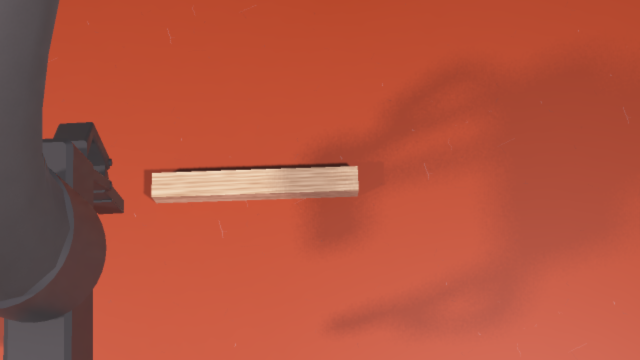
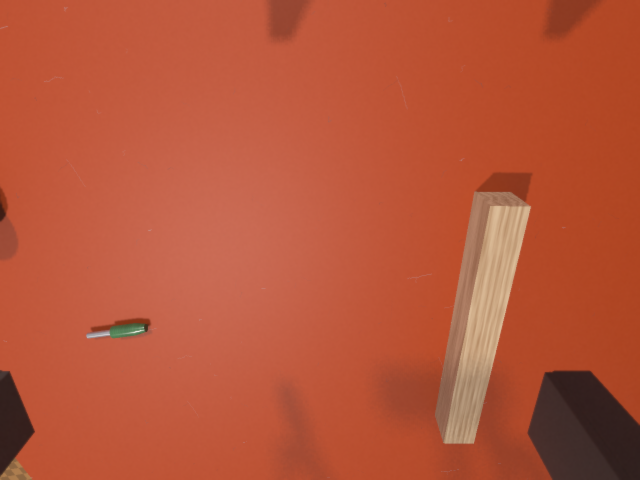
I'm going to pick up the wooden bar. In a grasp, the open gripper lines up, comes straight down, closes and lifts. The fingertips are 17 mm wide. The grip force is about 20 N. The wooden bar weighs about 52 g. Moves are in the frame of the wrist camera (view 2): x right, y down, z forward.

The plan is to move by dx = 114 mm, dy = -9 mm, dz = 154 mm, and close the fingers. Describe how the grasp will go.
It's held firmly, and lifts cleanly.

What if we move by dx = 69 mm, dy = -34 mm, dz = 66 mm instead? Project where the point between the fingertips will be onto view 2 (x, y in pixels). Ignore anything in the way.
[482, 240]

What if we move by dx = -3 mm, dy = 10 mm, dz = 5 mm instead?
[264, 440]

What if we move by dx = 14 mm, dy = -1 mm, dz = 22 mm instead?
[339, 367]

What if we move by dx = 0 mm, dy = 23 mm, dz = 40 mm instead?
[291, 423]

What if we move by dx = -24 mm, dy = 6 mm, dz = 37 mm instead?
[212, 373]
